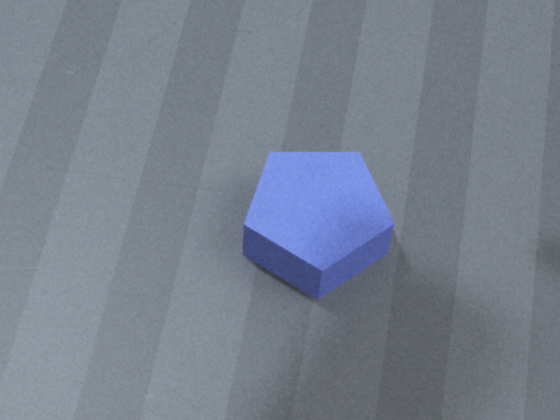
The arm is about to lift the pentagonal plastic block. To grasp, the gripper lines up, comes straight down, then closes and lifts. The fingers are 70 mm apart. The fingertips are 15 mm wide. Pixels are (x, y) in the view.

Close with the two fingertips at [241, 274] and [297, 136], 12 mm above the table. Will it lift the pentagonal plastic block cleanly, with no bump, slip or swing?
Yes
